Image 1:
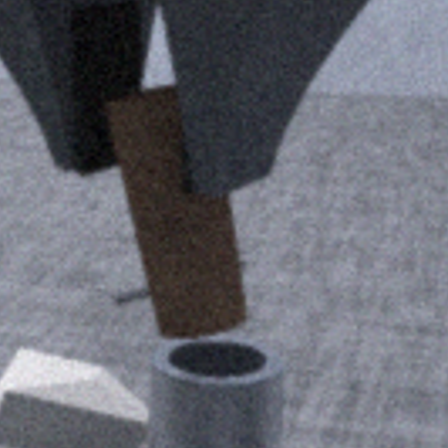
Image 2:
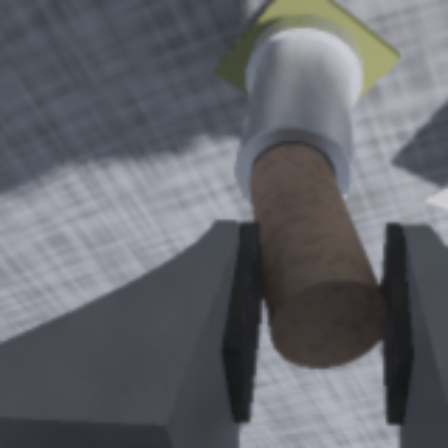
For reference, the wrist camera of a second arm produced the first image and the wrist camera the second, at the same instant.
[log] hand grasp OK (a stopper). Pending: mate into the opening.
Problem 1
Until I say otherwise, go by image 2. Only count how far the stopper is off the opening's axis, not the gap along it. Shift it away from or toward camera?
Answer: Away

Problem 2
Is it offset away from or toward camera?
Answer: Toward

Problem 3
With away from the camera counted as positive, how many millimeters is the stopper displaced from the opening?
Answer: -4.0 mm

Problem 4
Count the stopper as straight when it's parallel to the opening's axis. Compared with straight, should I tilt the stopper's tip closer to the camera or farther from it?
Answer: Closer to the camera.

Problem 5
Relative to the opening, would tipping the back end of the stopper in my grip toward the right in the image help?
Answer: No

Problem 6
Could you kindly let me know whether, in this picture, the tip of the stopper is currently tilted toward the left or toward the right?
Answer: The tip is tilted toward the left.
